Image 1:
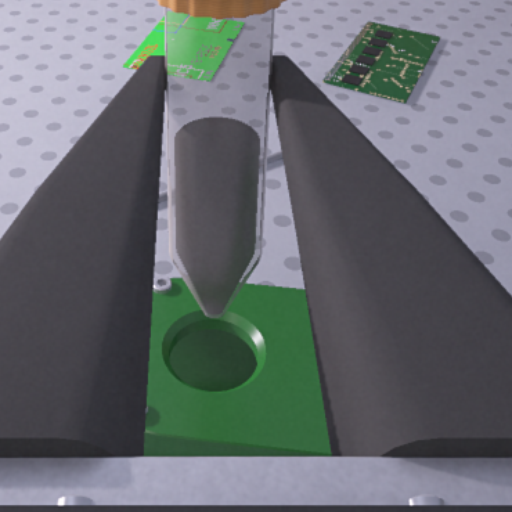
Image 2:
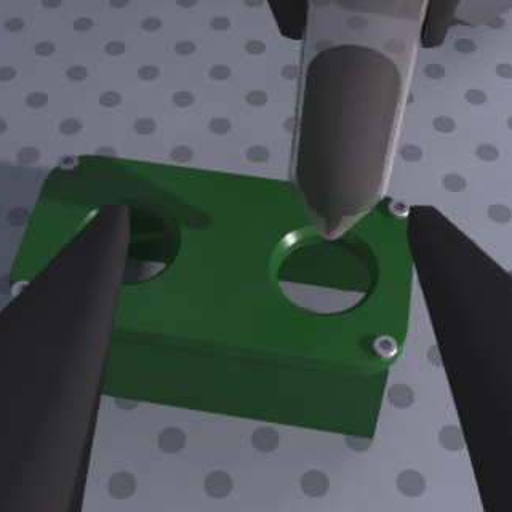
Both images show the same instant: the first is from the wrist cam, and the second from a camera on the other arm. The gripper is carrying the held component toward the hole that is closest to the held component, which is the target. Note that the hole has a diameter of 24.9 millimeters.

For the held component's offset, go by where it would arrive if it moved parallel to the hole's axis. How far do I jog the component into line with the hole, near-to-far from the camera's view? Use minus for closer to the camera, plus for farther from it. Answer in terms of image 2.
-1.2 mm
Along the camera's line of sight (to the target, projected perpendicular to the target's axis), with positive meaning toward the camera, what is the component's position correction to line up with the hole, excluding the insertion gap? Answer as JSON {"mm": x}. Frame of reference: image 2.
{"mm": 1.2}
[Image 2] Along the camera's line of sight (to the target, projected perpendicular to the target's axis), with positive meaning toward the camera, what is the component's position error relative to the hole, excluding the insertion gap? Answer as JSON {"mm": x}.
{"mm": -1.2}
